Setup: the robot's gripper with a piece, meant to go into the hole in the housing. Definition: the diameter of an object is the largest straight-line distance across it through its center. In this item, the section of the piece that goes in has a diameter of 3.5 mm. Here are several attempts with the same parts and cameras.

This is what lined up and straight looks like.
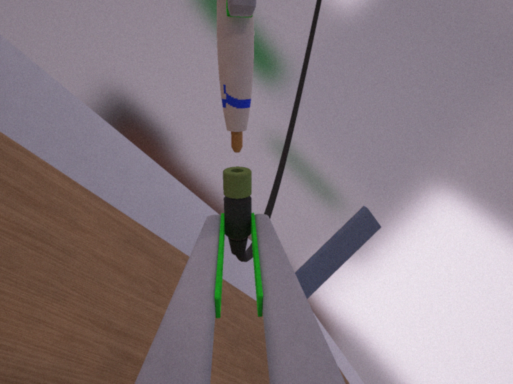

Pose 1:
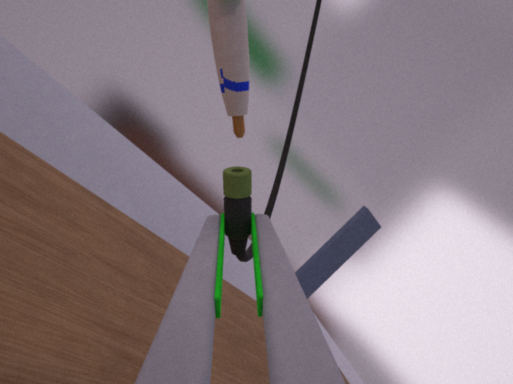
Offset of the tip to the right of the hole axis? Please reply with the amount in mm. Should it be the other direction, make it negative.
1.0
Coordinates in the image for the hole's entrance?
[237, 170]
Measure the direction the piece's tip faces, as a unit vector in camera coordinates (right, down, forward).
[0.08, 0.93, 0.36]

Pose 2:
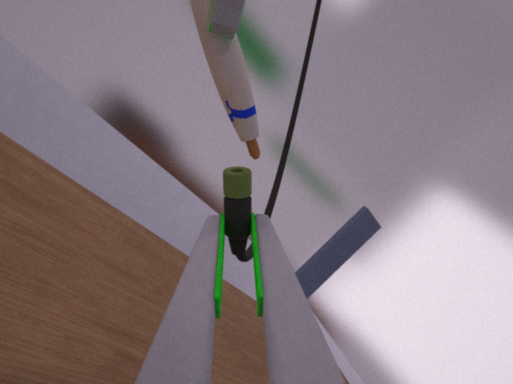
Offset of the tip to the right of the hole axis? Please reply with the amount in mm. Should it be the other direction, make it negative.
6.1
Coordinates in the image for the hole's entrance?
[237, 170]
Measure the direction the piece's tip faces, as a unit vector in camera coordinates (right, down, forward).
[0.29, 0.88, 0.38]

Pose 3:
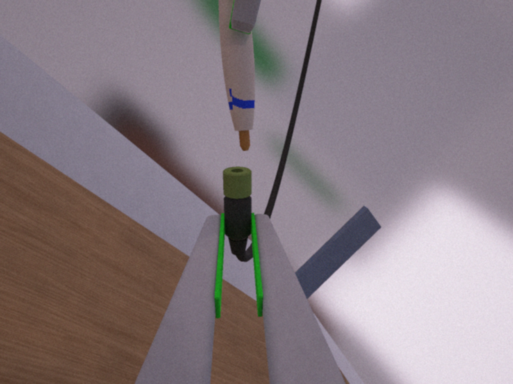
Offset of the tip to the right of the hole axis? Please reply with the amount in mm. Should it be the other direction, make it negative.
2.8
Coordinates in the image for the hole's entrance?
[237, 170]
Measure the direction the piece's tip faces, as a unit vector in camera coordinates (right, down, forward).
[0.07, 0.97, 0.24]

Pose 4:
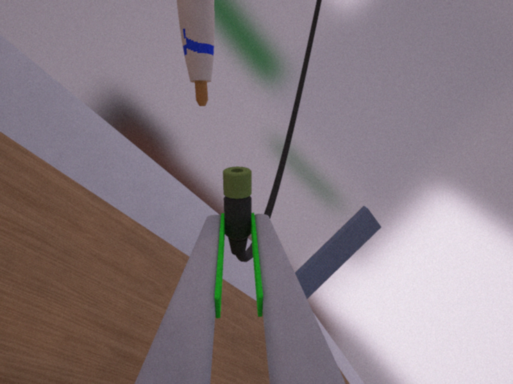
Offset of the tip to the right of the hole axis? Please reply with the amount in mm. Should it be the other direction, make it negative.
-9.9
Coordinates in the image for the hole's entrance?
[237, 170]
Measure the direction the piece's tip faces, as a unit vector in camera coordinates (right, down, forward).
[0.03, 0.98, 0.19]

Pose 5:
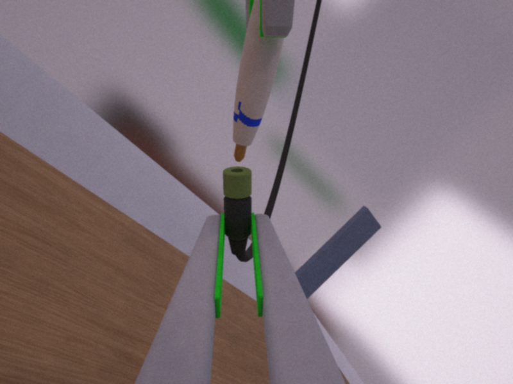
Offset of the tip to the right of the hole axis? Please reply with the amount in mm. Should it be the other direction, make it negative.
0.3
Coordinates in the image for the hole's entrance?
[237, 170]
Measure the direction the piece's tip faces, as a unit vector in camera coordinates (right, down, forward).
[-0.22, 0.82, 0.53]
